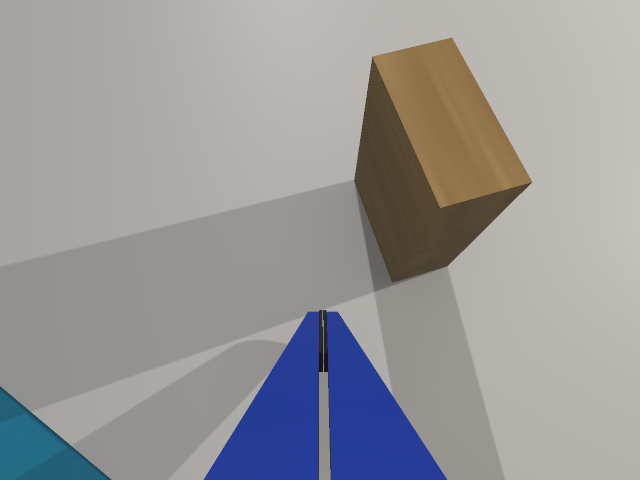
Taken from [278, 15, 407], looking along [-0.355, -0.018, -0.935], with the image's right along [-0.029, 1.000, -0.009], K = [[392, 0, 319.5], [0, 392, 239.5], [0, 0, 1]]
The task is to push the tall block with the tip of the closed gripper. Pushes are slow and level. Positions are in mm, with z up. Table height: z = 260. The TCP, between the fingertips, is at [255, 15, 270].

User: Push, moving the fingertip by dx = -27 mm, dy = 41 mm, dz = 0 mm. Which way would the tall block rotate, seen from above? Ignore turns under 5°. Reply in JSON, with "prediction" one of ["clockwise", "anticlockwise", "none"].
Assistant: {"prediction": "anticlockwise"}
